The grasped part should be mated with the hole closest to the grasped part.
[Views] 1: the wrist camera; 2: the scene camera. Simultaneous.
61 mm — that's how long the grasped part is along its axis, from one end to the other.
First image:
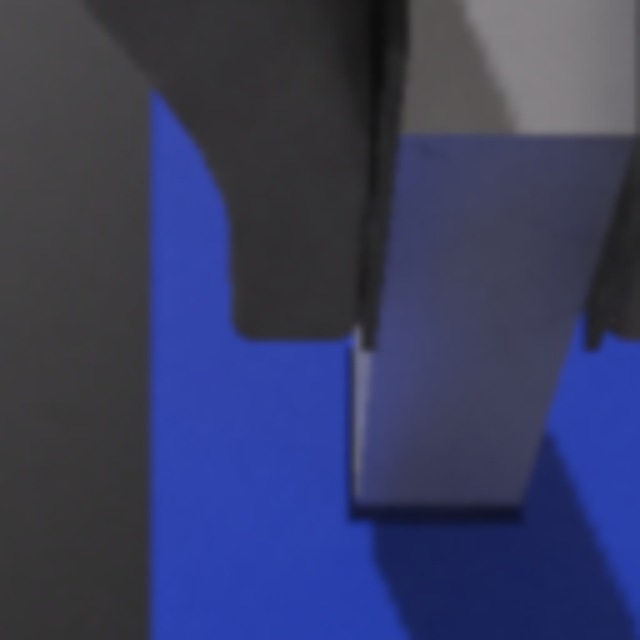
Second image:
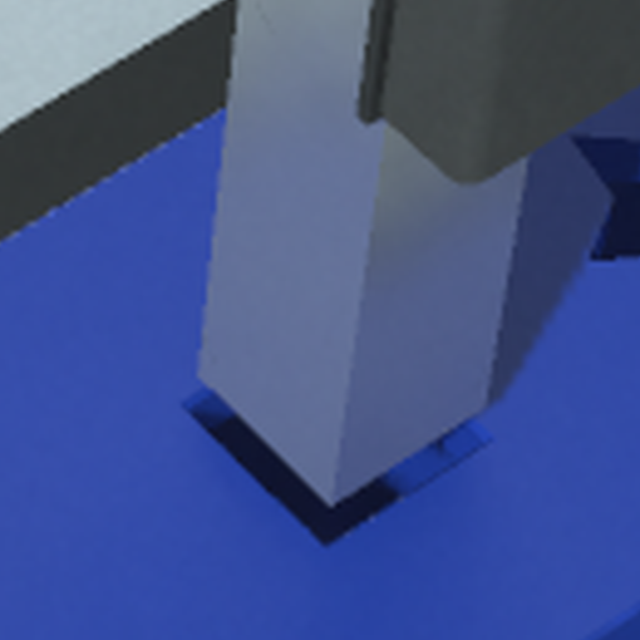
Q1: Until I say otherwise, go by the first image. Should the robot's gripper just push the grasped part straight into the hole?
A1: Yes. It's lined up and straight, so push it straight in.
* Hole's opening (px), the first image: [435, 436]
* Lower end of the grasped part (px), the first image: [437, 422]
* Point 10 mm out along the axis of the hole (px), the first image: [444, 390]
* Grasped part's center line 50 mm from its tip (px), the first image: [496, 116]
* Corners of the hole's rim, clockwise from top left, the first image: [350, 352], [520, 352], [520, 520], [350, 520]
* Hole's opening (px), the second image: [337, 421]
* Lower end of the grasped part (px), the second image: [341, 391]
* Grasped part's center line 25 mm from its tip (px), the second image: [378, 129]
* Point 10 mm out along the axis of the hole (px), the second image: [351, 321]
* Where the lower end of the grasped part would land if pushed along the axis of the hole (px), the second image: [337, 421]
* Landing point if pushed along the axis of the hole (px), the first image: [435, 436]
